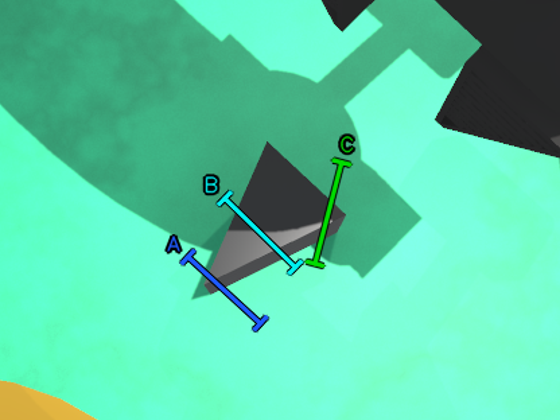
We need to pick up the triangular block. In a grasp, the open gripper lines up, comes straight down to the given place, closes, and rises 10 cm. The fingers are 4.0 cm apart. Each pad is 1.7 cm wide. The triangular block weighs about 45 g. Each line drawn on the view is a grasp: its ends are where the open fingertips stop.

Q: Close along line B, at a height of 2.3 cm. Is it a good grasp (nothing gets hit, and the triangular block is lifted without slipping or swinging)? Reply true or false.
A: true
